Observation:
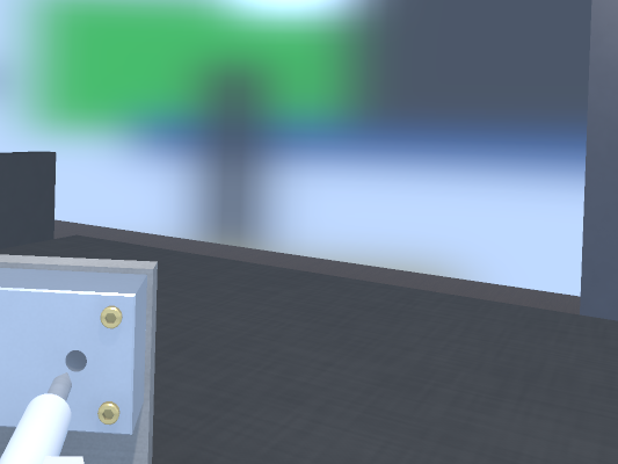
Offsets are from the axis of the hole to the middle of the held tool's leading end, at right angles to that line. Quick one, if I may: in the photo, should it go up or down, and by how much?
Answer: Up, 3 mm
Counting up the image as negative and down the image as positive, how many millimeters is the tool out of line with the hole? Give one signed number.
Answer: +3 mm
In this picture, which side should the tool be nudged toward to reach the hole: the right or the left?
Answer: It should be nudged toward the right.
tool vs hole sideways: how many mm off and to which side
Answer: 2 mm, left
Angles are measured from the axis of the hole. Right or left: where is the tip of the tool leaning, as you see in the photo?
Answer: left
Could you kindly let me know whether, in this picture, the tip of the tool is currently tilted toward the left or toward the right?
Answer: The tip is tilted toward the left.
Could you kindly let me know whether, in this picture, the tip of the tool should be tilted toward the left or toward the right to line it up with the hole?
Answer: The tip should be tilted toward the right.
